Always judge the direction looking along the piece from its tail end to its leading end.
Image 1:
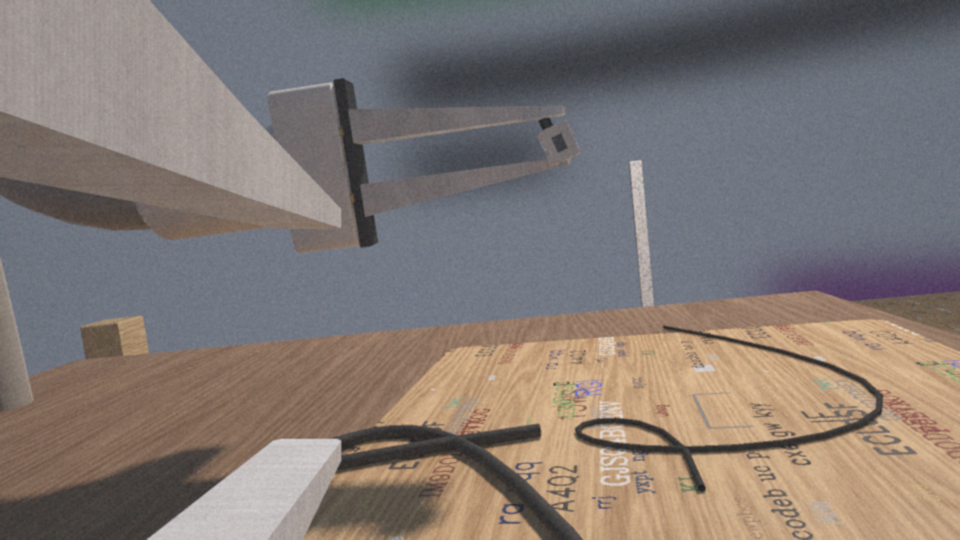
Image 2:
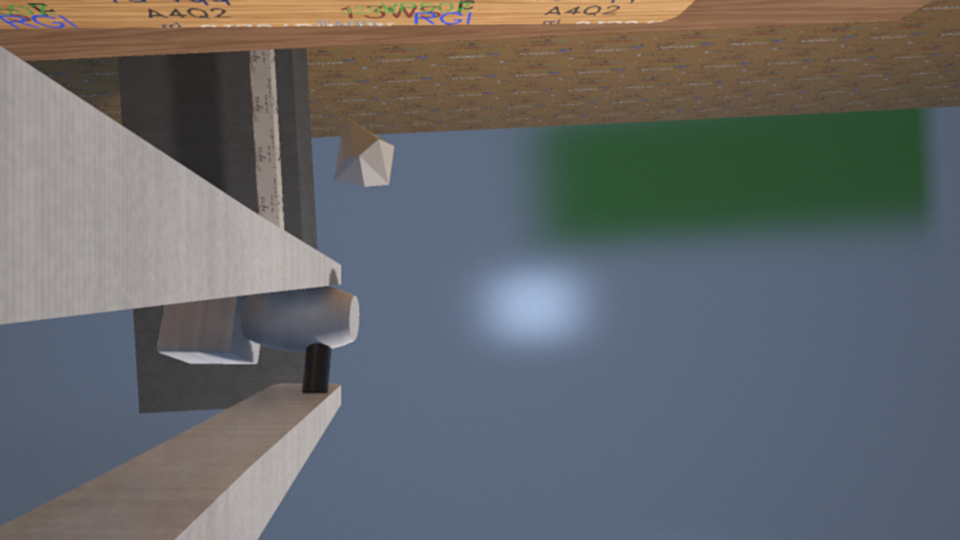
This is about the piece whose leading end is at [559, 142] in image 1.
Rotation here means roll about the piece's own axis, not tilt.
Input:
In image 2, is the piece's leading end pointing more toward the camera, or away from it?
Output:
away

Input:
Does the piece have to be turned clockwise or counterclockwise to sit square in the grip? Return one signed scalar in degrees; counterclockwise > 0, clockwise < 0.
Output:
18
